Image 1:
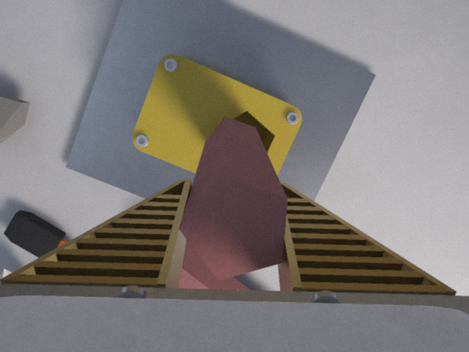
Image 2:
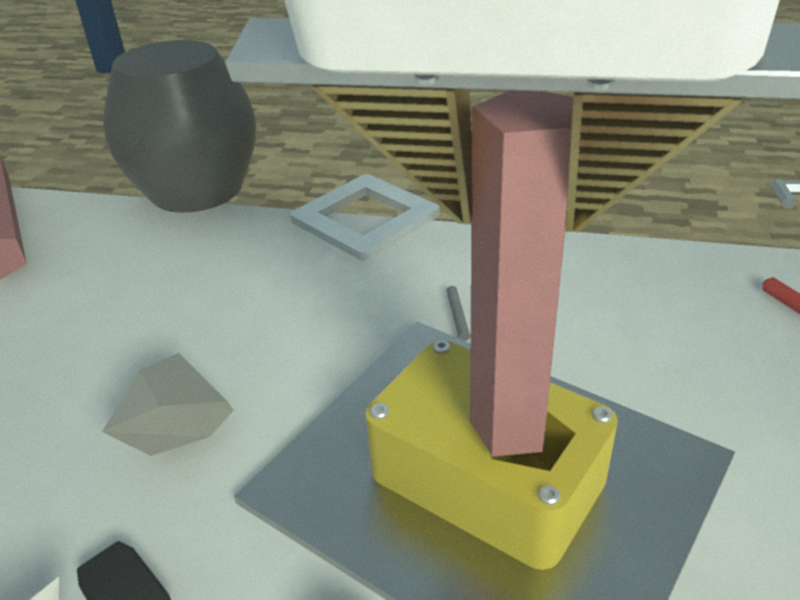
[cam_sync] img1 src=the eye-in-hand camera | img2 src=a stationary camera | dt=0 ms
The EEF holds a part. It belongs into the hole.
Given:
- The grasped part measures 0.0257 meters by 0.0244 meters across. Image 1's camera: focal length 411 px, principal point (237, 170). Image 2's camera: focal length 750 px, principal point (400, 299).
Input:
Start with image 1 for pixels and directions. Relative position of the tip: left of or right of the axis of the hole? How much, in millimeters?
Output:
5.6 mm left

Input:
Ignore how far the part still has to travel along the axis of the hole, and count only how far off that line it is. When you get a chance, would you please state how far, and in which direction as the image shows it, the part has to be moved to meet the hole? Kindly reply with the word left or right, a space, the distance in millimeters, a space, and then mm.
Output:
right 5.6 mm

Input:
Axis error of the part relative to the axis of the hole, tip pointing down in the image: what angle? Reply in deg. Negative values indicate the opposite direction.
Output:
-1

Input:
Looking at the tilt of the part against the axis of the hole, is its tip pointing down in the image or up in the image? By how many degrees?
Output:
1 degree up

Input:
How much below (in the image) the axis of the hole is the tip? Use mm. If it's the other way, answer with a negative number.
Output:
-0.4

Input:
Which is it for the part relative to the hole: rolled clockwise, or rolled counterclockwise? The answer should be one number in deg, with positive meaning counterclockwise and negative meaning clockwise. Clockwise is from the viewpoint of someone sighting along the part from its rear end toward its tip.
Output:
21

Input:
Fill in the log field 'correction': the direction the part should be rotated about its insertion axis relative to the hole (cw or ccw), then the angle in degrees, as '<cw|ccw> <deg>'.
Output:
cw 21
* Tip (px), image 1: (232, 142)
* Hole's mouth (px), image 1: (243, 142)
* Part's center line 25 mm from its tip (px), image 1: (233, 153)
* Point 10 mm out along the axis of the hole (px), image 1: (244, 146)
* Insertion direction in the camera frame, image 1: [-0.03, -0.23, 0.97]
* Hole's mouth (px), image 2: (527, 435)
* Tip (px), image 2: (510, 427)
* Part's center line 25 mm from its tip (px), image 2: (513, 372)
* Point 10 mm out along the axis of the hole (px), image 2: (529, 414)
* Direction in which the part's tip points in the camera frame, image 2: [0.05, 0.78, 0.62]
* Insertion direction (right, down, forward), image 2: [0.04, 0.79, 0.61]
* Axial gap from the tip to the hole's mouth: 2.1 mm
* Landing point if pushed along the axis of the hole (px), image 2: (510, 432)
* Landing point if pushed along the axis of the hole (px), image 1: (232, 142)
